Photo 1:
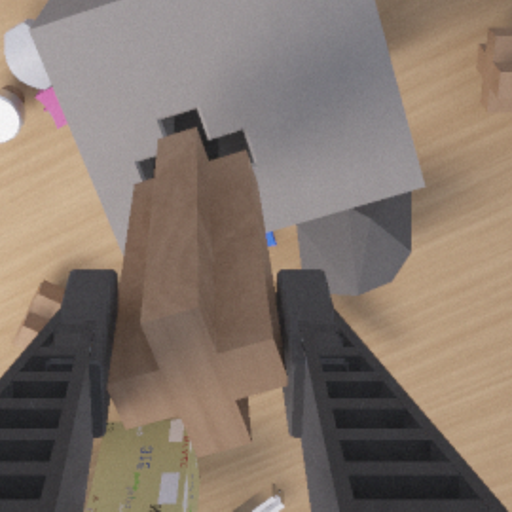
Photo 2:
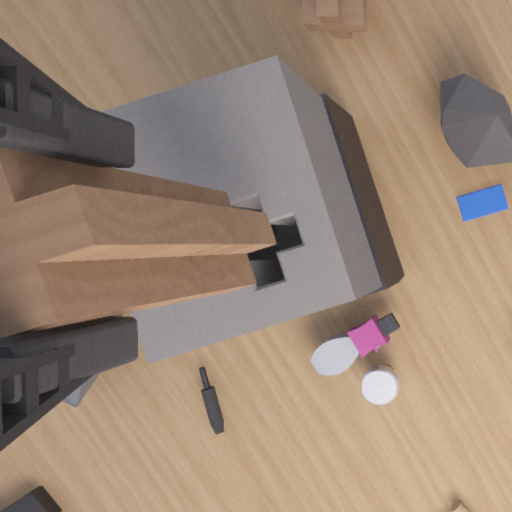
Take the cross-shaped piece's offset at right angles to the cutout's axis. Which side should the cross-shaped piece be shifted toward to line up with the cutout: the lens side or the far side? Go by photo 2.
the lens side
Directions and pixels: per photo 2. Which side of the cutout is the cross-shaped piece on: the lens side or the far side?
the far side
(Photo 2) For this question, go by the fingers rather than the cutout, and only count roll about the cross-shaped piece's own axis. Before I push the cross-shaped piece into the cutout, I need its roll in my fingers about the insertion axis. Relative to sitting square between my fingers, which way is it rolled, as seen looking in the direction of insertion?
Counterclockwise
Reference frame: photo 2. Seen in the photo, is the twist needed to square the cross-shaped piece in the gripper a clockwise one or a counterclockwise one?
It's a clockwise twist.
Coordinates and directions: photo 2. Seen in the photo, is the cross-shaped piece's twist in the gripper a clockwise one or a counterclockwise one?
It's a counterclockwise twist.
